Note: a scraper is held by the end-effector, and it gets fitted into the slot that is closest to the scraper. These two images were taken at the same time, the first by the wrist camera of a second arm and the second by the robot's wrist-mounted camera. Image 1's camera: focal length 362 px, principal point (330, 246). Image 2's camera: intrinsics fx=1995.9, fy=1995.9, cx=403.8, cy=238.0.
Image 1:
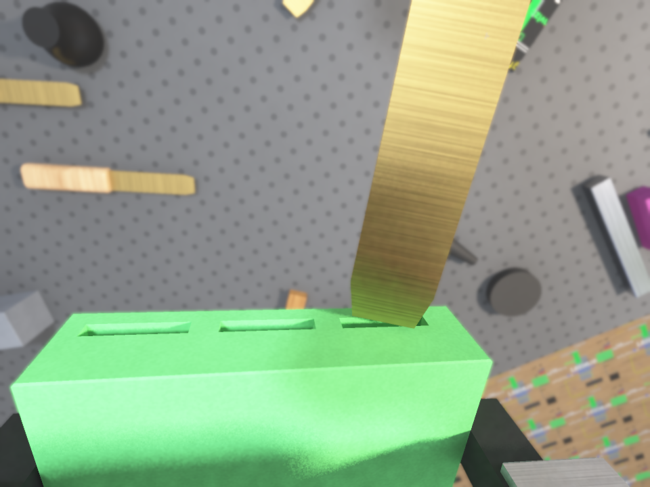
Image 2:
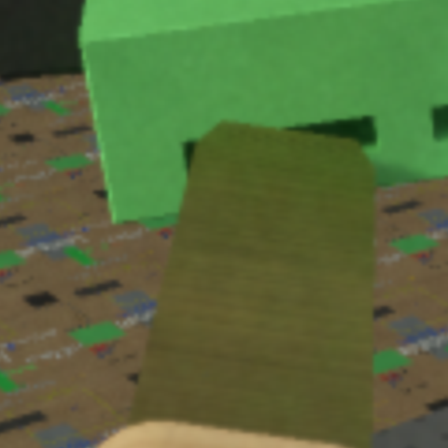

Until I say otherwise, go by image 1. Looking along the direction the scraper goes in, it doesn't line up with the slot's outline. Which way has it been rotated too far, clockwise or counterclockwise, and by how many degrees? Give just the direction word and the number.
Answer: clockwise 15.6
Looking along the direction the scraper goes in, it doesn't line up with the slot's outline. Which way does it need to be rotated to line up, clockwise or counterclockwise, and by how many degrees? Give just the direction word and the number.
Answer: counterclockwise 15.6
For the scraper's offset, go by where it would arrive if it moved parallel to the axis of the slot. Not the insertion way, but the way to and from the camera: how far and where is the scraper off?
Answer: 2.0 mm too close to the camera
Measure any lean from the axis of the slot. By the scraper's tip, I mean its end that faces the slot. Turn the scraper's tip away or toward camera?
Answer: away
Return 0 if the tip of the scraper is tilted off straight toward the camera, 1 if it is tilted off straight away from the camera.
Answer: 0
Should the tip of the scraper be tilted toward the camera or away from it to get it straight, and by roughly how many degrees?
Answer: Away from the camera, 1.5°
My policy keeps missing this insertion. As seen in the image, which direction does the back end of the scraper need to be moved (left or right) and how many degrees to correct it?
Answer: Left, 4.9 degrees
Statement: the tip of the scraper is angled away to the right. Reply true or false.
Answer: false
